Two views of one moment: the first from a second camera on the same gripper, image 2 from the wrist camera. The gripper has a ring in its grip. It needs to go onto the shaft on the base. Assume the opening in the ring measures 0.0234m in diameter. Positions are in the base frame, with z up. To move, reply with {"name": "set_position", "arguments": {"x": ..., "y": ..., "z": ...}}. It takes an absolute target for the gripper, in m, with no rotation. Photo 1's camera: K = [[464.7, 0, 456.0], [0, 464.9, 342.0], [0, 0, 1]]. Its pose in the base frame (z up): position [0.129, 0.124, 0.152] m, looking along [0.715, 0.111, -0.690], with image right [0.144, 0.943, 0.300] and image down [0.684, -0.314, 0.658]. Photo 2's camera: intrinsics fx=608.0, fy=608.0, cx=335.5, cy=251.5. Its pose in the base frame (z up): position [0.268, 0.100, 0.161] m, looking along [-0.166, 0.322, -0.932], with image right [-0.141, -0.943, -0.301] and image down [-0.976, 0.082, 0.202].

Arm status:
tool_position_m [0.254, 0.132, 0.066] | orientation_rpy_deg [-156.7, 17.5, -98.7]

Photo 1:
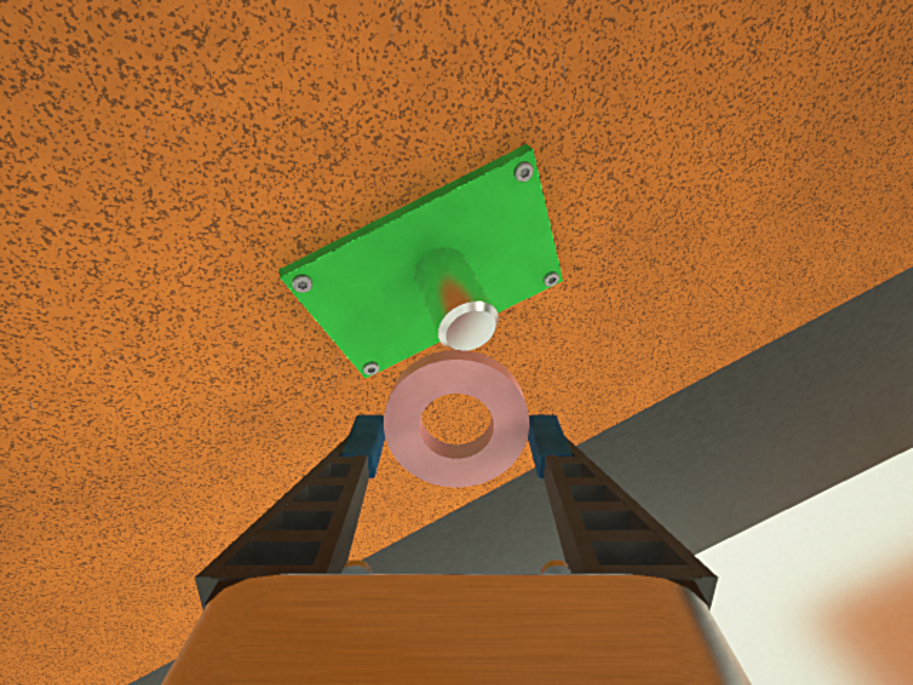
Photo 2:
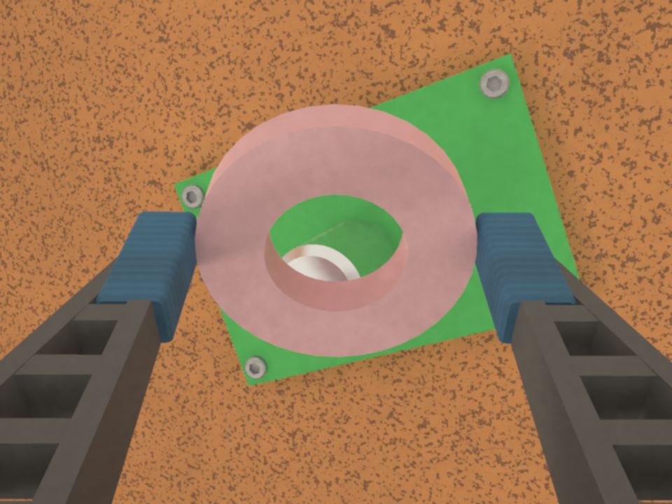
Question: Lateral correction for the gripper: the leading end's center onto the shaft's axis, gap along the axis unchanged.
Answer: {"name": "set_position", "arguments": {"x": 0.238, "y": 0.145, "z": 0.066}}
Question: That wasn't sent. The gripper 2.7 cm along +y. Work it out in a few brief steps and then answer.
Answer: Now at [0.254, 0.132, 0.066]
Move by [0.000, 0.027, 0.000]
x: 0.254 + 0.000 = 0.254
y: 0.132 + 0.027 = 0.159
z: 0.066 + 0.000 = 0.066
Final answer: {"name": "set_position", "arguments": {"x": 0.254, "y": 0.159, "z": 0.066}}
